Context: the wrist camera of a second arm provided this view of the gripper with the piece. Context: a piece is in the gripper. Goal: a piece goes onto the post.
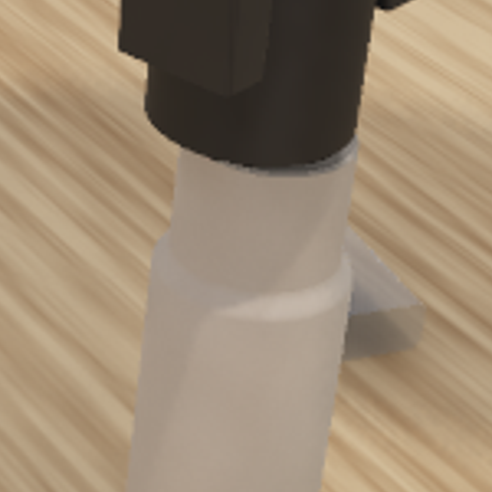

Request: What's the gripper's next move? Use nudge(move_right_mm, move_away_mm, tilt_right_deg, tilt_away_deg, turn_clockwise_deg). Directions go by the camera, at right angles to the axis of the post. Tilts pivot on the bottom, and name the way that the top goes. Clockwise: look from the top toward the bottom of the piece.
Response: nudge(2.8, 4.7, 0, 0, 0)
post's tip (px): [271, 130]
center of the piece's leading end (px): [250, 115]
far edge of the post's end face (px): [275, 92]
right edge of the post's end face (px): [355, 141]
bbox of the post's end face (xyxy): [186, 90, 355, 172]
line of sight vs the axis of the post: 62.4°
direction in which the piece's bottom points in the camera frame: [-0.12, 0.89, 0.44]
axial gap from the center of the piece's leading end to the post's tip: 4.1 mm
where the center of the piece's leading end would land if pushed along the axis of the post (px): [246, 144]
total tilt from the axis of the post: 0.0°
